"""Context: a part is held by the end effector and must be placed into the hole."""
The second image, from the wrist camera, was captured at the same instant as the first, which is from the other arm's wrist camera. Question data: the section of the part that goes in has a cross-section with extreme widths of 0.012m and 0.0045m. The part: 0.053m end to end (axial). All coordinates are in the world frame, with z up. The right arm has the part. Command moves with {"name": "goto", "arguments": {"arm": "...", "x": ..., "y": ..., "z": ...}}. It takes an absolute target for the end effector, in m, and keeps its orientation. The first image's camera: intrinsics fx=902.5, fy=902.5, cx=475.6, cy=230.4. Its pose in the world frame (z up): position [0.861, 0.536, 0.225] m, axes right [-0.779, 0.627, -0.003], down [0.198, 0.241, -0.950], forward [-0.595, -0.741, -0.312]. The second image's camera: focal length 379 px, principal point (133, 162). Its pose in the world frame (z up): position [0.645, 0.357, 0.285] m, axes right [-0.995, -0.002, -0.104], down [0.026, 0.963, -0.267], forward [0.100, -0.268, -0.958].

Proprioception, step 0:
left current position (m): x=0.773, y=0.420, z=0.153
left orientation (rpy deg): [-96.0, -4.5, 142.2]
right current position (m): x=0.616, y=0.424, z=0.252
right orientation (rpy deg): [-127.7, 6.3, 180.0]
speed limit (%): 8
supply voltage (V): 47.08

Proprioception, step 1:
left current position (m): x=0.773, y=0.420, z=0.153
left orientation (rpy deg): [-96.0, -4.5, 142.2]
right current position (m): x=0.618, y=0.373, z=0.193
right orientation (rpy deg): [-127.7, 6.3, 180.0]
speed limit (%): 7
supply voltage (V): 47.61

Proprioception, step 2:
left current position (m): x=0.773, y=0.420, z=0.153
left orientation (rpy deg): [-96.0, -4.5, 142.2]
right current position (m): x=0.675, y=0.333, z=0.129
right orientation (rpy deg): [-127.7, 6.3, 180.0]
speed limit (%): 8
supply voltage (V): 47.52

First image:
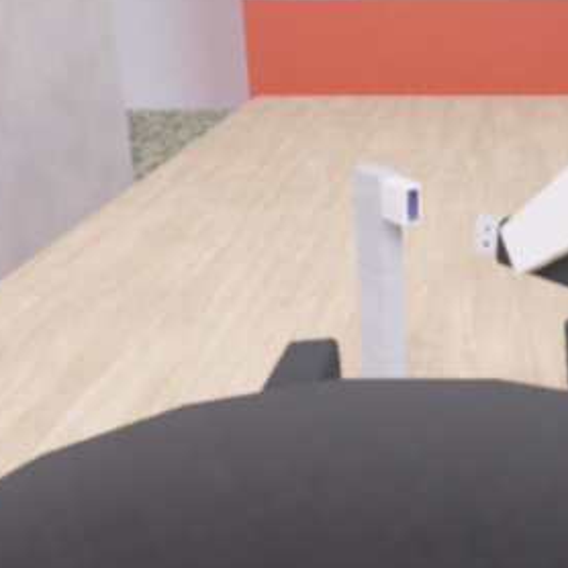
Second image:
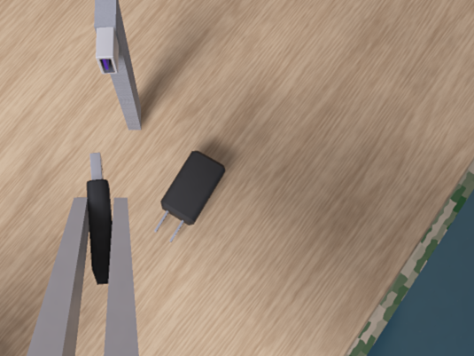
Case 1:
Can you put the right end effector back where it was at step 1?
{"name": "goto", "arguments": {"arm": "right", "x": 0.618, "y": 0.373, "z": 0.193}}
